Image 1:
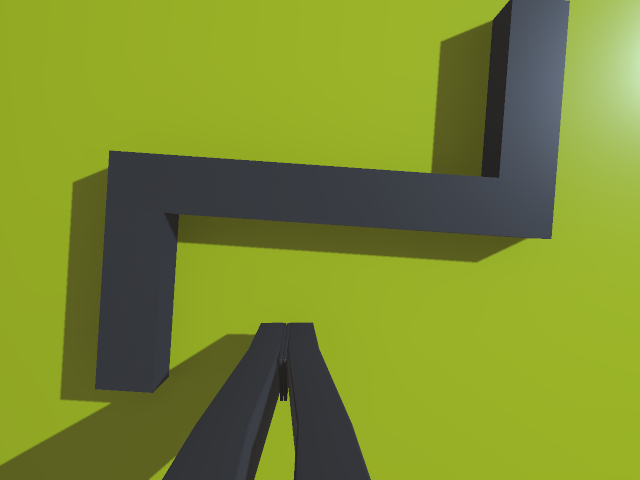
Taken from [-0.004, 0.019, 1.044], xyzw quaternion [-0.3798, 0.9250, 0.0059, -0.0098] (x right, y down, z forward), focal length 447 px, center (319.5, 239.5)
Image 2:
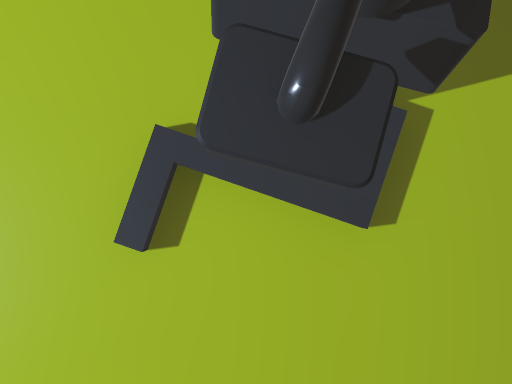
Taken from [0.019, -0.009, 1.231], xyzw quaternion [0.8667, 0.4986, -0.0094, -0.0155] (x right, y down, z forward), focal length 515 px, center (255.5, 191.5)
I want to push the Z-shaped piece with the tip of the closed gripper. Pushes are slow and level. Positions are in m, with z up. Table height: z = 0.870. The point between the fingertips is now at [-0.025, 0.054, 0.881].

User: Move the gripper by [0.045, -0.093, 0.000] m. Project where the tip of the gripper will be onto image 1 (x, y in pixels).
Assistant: [377, 74]

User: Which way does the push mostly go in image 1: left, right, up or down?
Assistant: up

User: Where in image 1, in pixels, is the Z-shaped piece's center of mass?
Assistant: [331, 197]

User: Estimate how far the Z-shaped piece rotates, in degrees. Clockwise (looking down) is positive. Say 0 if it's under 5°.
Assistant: 0

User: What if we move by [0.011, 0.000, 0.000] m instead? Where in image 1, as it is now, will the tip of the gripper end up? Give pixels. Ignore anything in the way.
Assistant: [265, 319]

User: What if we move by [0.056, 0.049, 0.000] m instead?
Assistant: [85, 329]

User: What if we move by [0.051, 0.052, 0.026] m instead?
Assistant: [45, 367]

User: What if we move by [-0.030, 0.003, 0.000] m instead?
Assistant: [339, 403]
